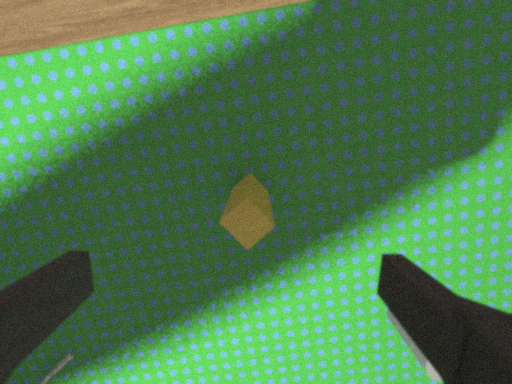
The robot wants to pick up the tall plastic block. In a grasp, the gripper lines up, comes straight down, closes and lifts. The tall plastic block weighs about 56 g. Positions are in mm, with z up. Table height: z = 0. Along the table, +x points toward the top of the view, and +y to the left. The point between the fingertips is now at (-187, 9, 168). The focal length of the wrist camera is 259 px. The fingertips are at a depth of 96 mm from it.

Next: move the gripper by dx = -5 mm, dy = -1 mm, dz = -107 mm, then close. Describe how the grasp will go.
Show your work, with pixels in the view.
Open fingertips: (178, 205) and (316, 206)
Their height above the table: 61 mm
Way in: clear.
The fingers overlap it by 40 mm from their tips.
Width at the pads: 35 mm
Once gripped, the pads press on it head-on.
Weight: about 56 g
Center of mass: (249, 203), 1 mm horizontally from the middle of where it's gripped
The pads can hold that.
Answer: It's held firmly, and lifts cleanly.
